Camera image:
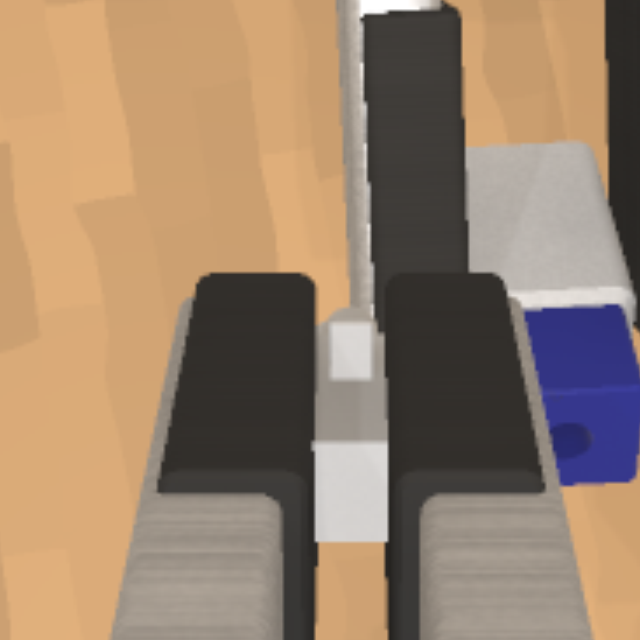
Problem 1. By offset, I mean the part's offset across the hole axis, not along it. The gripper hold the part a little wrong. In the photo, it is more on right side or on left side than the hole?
Left side
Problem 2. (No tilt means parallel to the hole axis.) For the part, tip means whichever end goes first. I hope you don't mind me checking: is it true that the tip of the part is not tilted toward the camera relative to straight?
Yes
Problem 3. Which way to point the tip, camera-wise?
Toward the camera.
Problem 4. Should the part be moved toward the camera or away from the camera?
away from the camera
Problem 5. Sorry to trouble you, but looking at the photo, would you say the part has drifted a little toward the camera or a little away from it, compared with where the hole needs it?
toward
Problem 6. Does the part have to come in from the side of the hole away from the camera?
No
